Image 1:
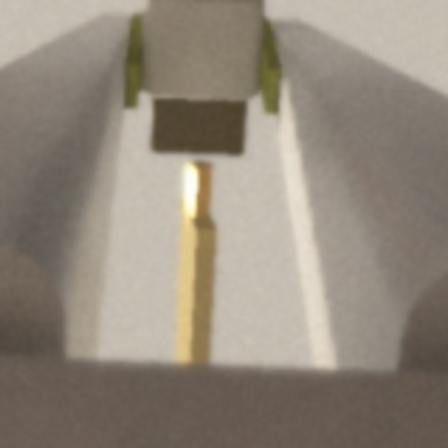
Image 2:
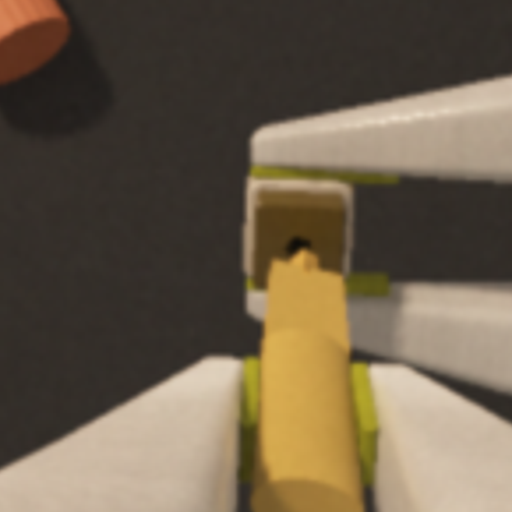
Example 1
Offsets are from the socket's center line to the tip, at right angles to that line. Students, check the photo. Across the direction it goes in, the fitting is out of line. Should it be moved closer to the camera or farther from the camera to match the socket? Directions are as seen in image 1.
Farther
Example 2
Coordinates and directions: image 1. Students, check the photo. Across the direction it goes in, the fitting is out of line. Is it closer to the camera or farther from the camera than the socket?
Closer
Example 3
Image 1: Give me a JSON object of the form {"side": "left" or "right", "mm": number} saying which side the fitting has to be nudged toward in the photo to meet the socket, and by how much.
{"side": "left", "mm": 1.0}
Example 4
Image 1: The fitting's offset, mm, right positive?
1.0 mm
